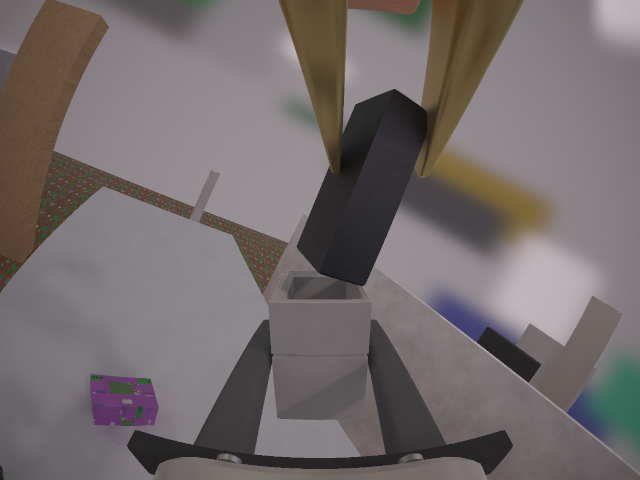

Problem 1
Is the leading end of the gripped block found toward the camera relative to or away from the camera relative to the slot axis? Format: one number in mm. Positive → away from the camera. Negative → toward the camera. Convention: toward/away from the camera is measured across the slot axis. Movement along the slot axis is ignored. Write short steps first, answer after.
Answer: Tip at [326, 266], slot at [320, 282]
Gap along the axis ≈ 5.5 mm
Pushed straight in, it lands at [326, 281]
Its miss has a component of 1.3 px away from the camera
Scale that way ≈ 0.74 px/mm
Offset = 1.3 / 0.74 = 1.8 mm
Final answer: 1.8
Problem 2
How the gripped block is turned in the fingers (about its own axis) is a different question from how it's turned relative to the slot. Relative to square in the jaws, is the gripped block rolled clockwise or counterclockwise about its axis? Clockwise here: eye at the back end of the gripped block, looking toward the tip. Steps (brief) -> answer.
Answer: Across its tip, its midline runs from [307, 260] to [345, 272]
Square in the fingers, that would run from [306, 258] to [346, 274]
So it's rolled about 20° counterclockwise
Final answer: Counterclockwise
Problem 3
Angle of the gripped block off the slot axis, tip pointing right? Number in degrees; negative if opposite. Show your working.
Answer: Tip at [326, 266]
50 mm back along its center line: [380, 137]
If it were straight, that would be at [326, 126]
The difference has a component of 53.1 px right
At about 2.81 px/mm, that's 53.1 / 2.81 = 18.9 mm
Its back end leans asin(18.9 / 50) = 22° that way, so its tip points left
Final answer: -22
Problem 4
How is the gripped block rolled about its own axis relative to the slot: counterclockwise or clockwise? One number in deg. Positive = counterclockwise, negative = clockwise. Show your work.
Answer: Across its tip, its midline runs from [307, 260] to [345, 272]
Matched to the slot, that would run from [306, 258] to [346, 274]
So it's rolled about 20° counterclockwise
Final answer: 20
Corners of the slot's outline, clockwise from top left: [293, 272], [346, 272], [356, 297], [283, 297]
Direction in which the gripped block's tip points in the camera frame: [-0.38, 0.92, 0.12]
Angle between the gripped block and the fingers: 44 deg
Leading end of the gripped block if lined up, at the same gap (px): [320, 267]
